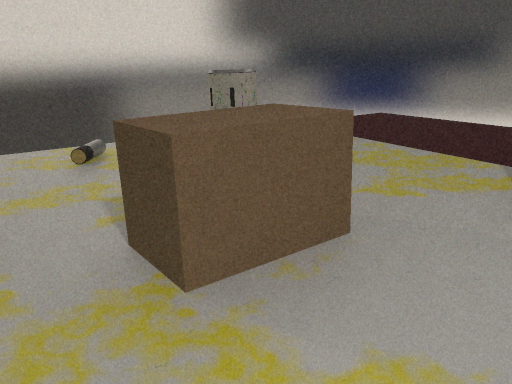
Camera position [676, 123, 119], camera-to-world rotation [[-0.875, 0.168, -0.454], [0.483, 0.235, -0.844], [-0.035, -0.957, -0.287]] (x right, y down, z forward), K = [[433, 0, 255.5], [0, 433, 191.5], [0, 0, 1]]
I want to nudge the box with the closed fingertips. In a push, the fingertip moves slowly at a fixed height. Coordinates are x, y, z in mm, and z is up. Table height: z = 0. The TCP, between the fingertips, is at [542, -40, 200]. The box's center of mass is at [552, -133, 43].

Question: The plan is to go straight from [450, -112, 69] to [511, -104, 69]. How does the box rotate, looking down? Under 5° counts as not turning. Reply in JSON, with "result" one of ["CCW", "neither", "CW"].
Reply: {"result": "CW"}
